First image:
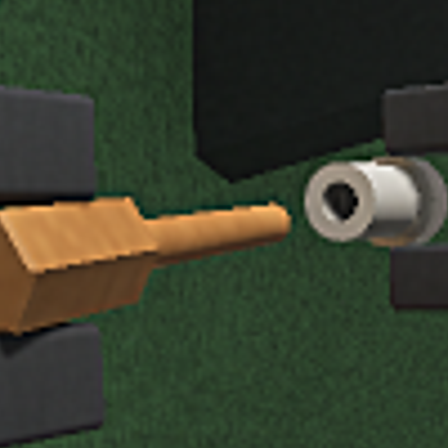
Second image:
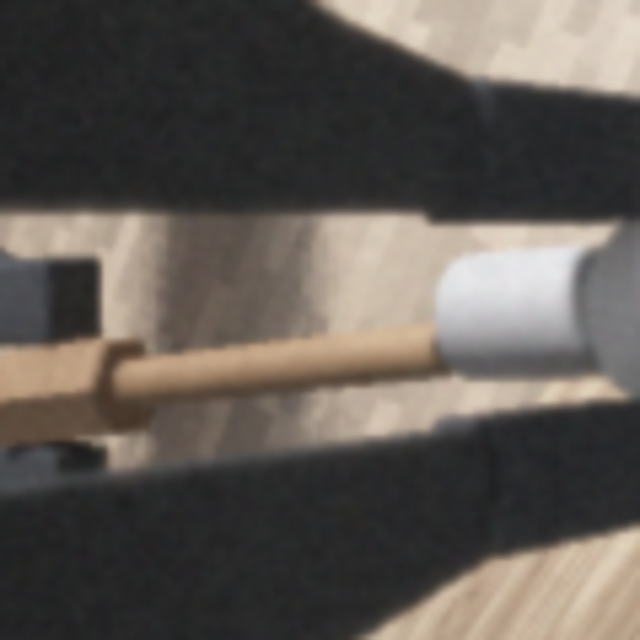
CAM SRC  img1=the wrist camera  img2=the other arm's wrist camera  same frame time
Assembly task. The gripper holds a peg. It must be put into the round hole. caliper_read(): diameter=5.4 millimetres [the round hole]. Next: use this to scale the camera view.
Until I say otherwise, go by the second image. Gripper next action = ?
Swing the peg's rear end 3° up in the image and 8° away from the camera, pivoting on its leading end. Shift the peg 2 mm up in the image and 6 mm toward the camera. Then slide it straight in.

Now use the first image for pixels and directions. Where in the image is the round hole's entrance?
x=339, y=201

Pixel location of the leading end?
x=271, y=224

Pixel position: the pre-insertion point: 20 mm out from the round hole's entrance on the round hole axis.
x=262, y=202

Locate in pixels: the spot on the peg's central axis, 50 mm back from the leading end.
x=65, y=258

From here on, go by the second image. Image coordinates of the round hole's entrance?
x=476, y=318

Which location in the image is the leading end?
x=447, y=350

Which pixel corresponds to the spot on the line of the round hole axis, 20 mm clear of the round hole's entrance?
x=313, y=328

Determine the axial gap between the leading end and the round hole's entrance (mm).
8 mm

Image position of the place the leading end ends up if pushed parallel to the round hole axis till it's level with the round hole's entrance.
x=520, y=347

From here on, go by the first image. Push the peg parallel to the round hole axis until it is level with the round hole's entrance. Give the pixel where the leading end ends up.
x=303, y=222
